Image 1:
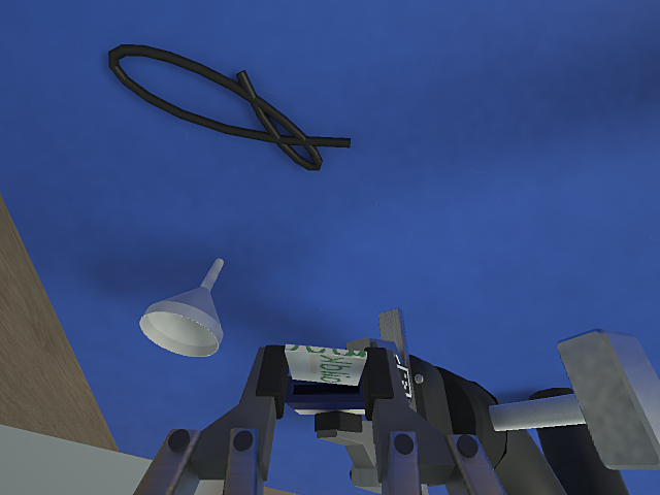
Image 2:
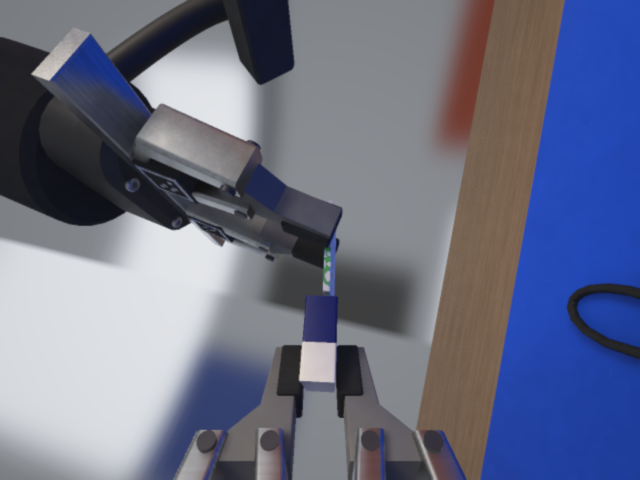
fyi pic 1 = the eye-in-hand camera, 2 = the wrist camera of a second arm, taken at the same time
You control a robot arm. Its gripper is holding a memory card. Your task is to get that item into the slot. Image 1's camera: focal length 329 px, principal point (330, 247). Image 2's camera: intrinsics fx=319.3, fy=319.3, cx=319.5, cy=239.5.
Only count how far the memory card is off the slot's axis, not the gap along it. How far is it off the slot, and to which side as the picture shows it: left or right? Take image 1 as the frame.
1 mm to the right
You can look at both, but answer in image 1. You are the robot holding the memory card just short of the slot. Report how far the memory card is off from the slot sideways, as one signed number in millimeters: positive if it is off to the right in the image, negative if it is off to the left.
+1 mm
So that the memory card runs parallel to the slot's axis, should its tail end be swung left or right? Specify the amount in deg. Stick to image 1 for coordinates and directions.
Left, 11°
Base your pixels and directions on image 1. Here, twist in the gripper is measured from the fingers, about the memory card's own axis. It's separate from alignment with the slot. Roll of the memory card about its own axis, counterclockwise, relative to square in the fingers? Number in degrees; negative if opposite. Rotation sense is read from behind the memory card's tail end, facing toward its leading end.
-4
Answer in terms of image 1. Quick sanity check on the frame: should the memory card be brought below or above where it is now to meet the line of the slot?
Below
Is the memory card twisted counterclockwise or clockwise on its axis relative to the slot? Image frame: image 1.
Clockwise
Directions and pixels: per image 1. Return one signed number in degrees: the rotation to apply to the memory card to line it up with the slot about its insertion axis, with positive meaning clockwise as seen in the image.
-4
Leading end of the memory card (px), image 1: (325, 379)
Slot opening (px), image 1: (325, 388)
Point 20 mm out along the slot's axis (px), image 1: (314, 373)
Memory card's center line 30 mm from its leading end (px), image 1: (325, 353)
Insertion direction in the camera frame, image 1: [0.17, 0.58, 0.79]
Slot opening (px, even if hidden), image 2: (322, 311)
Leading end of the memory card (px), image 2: (328, 297)
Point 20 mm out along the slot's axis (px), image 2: (325, 259)
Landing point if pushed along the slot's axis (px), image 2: (328, 311)
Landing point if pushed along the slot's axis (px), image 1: (327, 383)
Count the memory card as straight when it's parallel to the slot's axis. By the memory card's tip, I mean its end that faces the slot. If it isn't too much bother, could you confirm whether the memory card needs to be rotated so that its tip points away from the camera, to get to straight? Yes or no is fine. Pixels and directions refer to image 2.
No
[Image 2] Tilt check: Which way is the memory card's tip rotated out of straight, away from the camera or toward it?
The tip is rotated 11° away from the camera.
